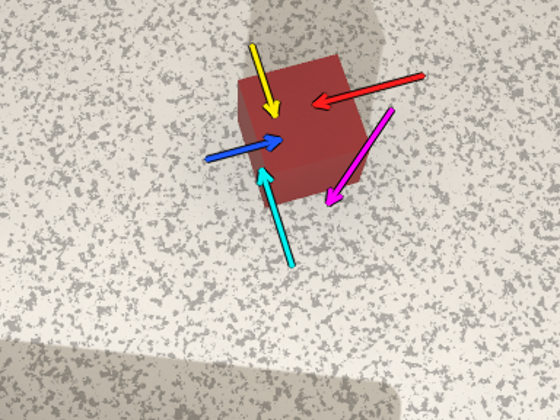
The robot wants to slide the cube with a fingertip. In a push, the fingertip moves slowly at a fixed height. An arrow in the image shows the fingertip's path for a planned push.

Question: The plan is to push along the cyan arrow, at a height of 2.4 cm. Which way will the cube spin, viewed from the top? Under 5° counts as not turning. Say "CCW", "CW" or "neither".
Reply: CW

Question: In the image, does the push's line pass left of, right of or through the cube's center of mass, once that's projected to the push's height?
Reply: Left of it

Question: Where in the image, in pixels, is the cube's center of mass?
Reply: (300, 132)

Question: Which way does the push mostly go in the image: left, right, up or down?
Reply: up
